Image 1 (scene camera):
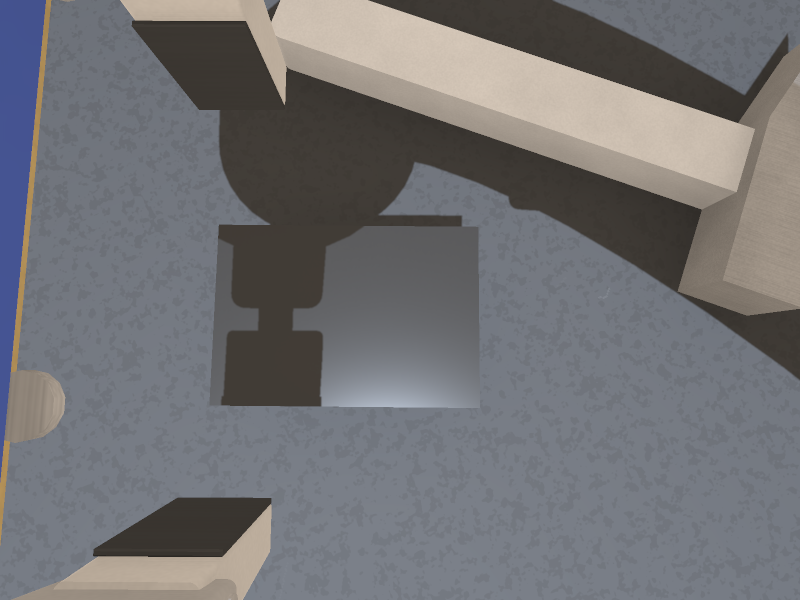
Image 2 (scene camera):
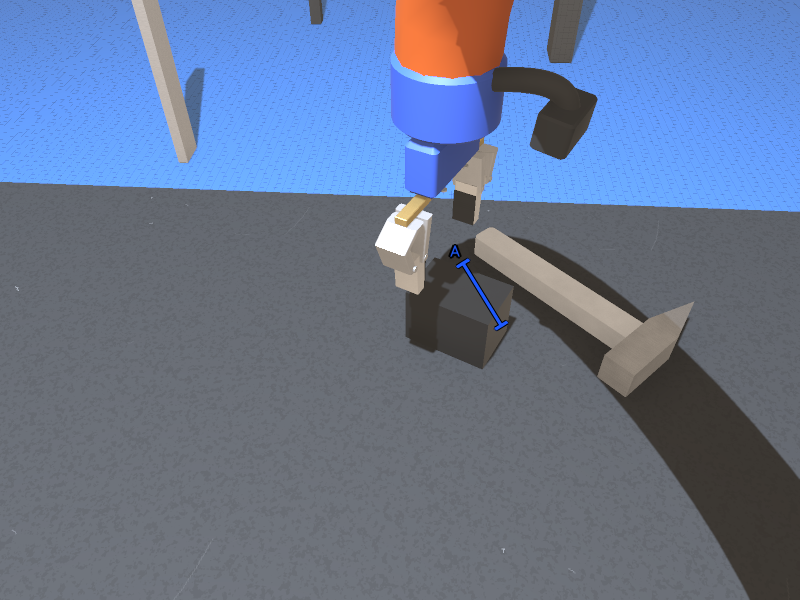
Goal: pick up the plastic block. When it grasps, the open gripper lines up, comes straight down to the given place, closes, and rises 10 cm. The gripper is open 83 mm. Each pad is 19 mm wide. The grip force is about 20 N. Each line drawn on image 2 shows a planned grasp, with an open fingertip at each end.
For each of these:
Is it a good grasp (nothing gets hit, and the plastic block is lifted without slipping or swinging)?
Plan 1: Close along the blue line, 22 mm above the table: No.
